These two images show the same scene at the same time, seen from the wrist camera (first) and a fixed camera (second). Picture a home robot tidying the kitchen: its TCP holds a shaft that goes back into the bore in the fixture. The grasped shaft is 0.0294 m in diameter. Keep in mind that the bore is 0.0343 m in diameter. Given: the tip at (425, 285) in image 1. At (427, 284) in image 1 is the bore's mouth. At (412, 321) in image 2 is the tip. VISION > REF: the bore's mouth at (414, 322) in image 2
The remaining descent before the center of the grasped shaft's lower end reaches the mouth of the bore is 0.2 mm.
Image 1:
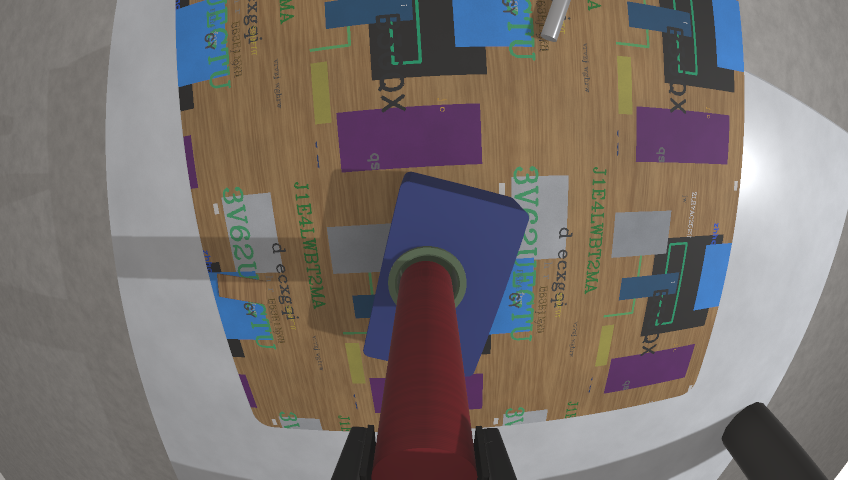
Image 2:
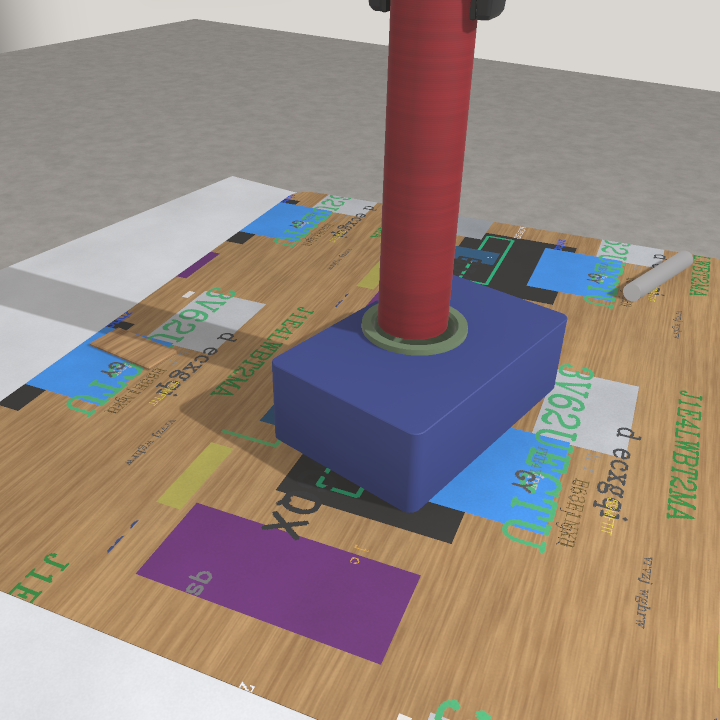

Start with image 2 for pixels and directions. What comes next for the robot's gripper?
It's lined up and straight, so guide it straight in.

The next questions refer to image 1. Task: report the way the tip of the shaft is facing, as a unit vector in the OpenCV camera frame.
[0.01, -0.31, 0.95]

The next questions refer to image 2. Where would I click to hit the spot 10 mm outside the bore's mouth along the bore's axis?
(416, 301)

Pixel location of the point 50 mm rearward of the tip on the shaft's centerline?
(420, 208)

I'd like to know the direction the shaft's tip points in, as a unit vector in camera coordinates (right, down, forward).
[-0.02, 0.84, 0.54]

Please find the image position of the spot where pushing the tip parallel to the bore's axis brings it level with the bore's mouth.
(412, 322)

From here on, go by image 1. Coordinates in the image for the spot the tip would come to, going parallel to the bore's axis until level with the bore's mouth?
(425, 285)
